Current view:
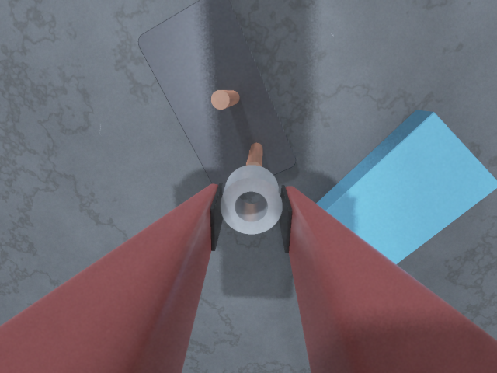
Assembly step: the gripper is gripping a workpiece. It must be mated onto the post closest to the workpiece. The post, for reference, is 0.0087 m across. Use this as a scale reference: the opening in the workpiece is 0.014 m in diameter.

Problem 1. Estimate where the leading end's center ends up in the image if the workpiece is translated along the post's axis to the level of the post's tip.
(252, 185)
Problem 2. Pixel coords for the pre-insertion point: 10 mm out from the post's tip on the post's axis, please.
(252, 175)
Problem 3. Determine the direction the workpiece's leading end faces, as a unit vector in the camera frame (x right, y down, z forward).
[0.02, -0.34, 0.94]
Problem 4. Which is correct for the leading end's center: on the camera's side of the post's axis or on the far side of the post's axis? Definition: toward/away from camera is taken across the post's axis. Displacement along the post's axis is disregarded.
far side
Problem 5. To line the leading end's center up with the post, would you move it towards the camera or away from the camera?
towards
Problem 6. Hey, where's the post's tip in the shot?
(253, 169)
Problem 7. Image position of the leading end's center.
(251, 190)
